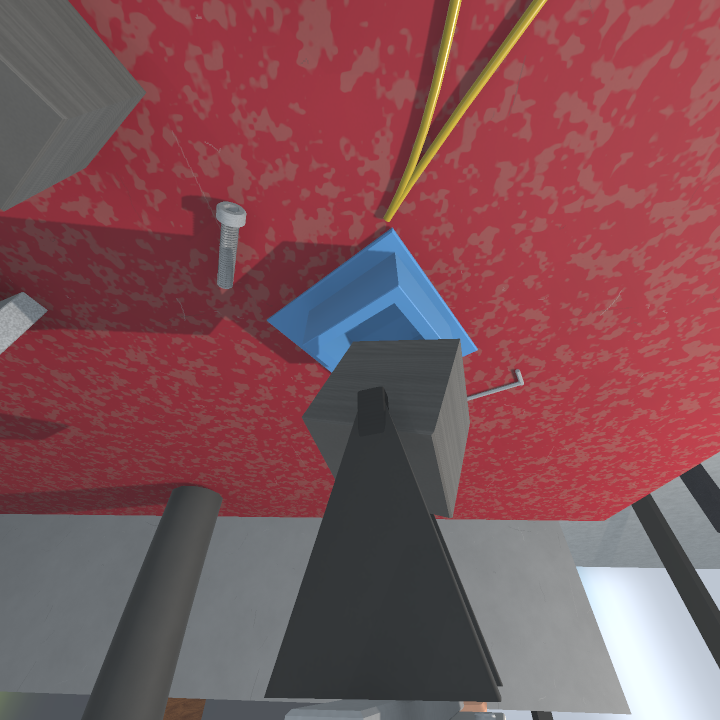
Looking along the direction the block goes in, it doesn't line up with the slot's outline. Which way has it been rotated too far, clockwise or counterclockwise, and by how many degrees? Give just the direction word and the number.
clockwise 20
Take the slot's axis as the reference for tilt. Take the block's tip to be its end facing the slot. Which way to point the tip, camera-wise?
Toward the camera.
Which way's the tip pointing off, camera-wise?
Away from the camera.
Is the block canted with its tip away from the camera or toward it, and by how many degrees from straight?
Tip away from the camera, 8°
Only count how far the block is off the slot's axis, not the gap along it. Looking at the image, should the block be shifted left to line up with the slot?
Yes
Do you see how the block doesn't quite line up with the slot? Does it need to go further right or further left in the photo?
It needs to go further left.
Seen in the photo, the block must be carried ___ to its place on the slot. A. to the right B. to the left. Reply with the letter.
B
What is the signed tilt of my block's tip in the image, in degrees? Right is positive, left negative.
20°
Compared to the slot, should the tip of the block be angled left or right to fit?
Left.
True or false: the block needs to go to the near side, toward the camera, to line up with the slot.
False
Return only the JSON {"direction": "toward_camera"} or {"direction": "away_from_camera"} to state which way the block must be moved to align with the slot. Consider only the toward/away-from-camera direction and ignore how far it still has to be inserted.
{"direction": "away_from_camera"}
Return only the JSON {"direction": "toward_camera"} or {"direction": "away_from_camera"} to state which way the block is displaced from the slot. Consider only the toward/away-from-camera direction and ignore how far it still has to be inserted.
{"direction": "toward_camera"}
